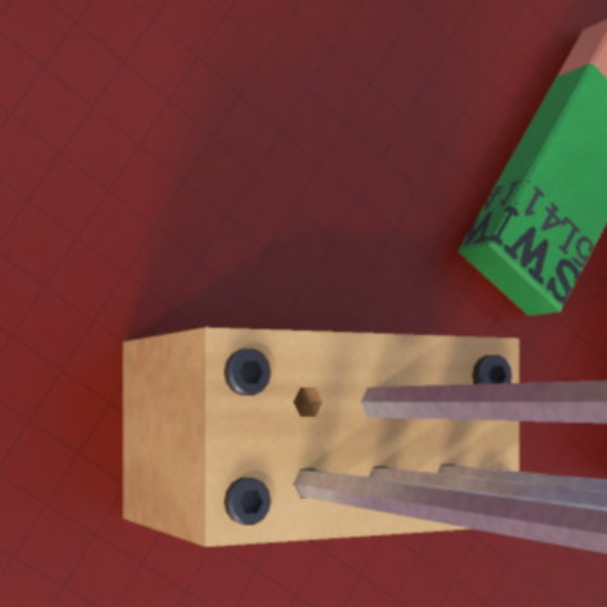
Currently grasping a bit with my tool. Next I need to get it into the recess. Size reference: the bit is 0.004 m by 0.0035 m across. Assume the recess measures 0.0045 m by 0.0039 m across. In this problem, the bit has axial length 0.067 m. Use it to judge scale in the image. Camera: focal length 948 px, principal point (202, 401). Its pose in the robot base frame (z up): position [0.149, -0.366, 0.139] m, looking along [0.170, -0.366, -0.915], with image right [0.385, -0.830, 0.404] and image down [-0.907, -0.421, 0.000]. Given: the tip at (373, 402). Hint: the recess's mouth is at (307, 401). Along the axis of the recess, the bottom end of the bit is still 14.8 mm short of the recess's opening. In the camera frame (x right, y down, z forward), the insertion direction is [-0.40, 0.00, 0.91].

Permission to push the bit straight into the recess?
Yes. It's lined up and straight, so slide it straight in.
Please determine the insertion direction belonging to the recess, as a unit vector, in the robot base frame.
[0.00, 0.00, -1.00]
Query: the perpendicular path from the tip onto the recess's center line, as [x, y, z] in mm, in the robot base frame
[-0.1, 0.2, 0.0]
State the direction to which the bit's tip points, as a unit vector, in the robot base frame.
[0.00, 0.00, -1.00]
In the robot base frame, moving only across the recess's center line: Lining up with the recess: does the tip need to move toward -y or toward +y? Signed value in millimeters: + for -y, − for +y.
-0.2
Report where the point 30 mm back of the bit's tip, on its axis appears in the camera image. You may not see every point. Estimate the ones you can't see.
(568, 401)
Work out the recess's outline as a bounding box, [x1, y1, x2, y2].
[293, 386, 321, 416]
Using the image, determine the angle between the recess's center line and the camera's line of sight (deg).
30 degrees
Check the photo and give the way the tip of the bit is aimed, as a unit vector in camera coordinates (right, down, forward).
[-0.40, 0.00, 0.92]
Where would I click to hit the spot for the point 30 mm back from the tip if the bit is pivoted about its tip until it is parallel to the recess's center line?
(568, 402)
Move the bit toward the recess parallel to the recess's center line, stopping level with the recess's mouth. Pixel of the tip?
(309, 402)
